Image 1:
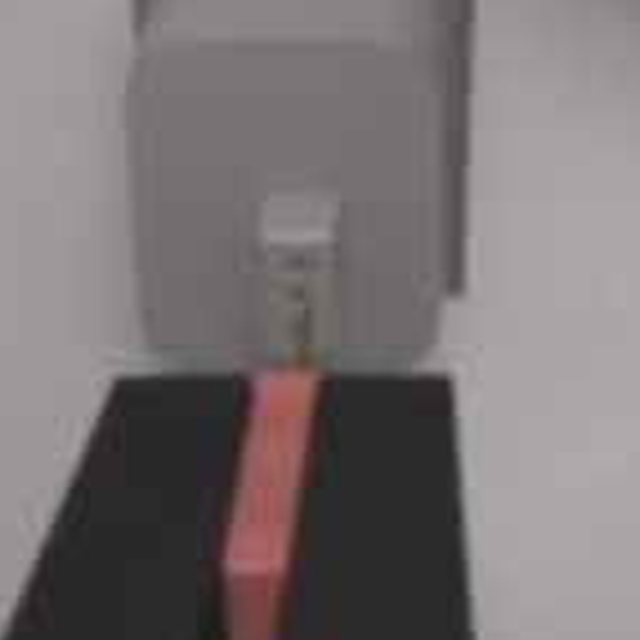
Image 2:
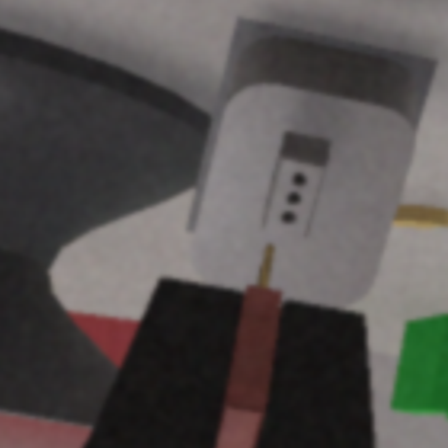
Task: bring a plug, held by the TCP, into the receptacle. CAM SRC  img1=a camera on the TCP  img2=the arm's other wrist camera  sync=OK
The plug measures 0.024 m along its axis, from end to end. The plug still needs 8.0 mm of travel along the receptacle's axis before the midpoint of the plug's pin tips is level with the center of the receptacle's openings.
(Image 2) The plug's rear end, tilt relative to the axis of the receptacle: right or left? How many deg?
0.0°

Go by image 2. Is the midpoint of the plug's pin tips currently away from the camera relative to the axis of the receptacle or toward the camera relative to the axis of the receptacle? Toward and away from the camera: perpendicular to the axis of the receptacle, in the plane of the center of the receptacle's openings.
Away

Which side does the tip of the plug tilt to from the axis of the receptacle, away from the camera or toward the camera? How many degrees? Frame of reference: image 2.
0.0°

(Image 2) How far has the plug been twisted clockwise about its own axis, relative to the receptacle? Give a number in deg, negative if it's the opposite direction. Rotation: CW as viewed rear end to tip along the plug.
0.0

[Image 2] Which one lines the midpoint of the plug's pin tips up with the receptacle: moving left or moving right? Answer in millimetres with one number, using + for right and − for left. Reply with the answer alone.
+1.8

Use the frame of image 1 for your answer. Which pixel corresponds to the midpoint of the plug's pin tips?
(307, 342)

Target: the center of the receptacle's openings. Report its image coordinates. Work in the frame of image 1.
(298, 297)

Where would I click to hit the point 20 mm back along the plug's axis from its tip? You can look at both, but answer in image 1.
(267, 578)

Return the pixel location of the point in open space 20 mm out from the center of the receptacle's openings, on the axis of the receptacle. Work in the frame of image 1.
(259, 514)

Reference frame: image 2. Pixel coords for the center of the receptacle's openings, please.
(294, 198)

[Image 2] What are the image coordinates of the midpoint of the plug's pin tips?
(264, 267)

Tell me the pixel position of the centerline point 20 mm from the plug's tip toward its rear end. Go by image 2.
(239, 414)

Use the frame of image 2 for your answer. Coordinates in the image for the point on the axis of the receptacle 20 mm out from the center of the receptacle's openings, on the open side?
(273, 330)

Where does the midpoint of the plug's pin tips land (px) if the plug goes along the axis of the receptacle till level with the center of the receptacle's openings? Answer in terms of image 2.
(273, 217)

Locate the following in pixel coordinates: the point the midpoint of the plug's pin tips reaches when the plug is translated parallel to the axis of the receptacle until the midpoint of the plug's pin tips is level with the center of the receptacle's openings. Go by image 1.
(321, 262)

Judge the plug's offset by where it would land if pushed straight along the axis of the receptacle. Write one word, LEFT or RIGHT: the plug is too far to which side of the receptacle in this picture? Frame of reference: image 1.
RIGHT

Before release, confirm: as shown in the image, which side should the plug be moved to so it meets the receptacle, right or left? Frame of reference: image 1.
Left
